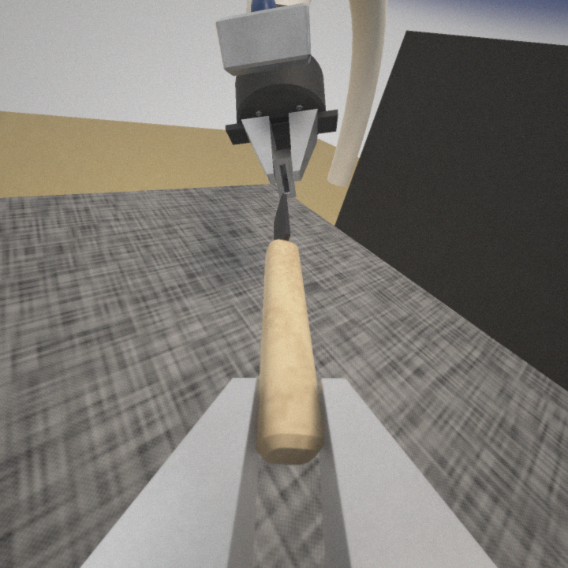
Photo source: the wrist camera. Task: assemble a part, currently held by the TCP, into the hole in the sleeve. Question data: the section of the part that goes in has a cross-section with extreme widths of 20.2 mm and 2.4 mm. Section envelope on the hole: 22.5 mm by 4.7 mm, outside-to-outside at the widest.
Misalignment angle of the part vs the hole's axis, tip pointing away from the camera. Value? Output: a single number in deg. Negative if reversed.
-1
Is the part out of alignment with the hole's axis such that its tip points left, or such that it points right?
left
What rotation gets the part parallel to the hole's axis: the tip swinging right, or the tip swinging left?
right
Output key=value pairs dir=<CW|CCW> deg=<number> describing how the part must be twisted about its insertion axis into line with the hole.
dir=CCW deg=27
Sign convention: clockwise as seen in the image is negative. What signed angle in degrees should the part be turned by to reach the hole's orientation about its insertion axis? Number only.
27
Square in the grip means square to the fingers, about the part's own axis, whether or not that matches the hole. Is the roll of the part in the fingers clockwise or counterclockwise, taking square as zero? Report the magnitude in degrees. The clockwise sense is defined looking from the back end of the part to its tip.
clockwise, 18 deg
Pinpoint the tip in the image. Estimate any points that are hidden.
[279, 203]
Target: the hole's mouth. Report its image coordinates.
[285, 179]
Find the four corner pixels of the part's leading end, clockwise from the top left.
[280, 198], [282, 198], [279, 209], [277, 208]
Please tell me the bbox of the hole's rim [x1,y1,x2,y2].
[279, 165, 289, 193]
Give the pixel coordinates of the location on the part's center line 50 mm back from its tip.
[281, 242]
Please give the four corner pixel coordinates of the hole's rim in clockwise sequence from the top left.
[279, 166], [285, 165], [289, 192], [284, 193]
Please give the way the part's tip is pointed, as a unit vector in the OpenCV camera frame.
[-0.03, -0.64, 0.77]
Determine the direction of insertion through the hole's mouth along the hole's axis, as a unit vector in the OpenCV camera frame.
[0.01, -0.63, 0.78]
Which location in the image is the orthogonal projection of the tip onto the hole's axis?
[284, 205]
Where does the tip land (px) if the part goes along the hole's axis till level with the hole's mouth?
[281, 177]
